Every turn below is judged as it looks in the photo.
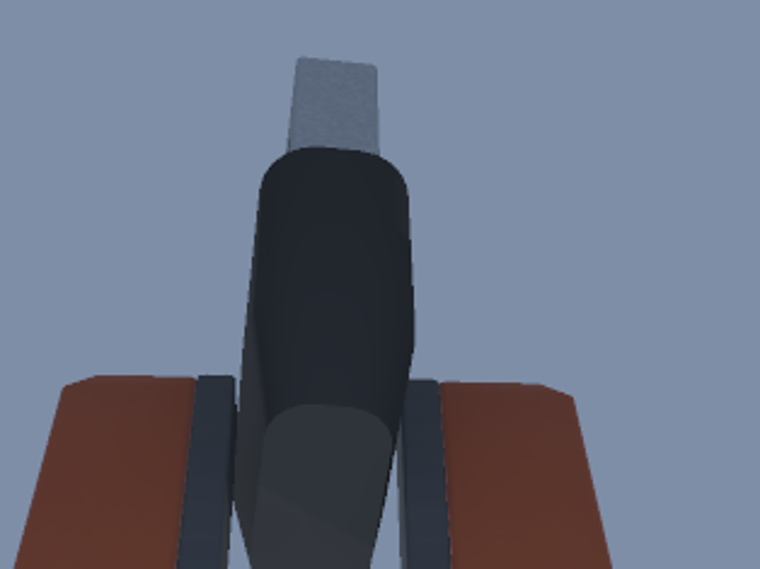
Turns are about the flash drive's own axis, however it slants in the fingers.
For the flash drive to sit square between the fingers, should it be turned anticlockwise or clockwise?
Anticlockwise

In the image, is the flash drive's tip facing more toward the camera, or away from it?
Away

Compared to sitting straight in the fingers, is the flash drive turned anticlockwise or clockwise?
Clockwise
